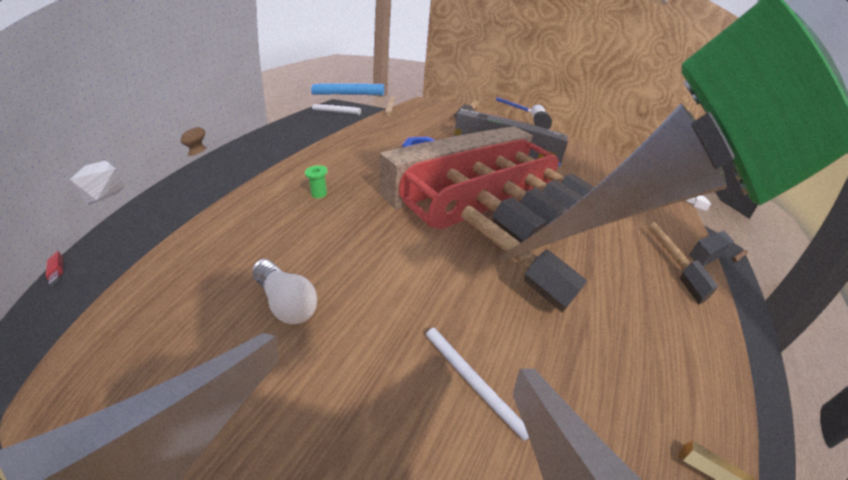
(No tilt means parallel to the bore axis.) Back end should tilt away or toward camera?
toward
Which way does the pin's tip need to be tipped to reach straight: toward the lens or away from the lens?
Away from the lens, by 6°.
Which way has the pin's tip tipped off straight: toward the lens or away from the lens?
Toward the lens, by 6°.
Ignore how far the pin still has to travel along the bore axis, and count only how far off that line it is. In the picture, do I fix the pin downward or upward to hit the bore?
Fix it downward in the picture.
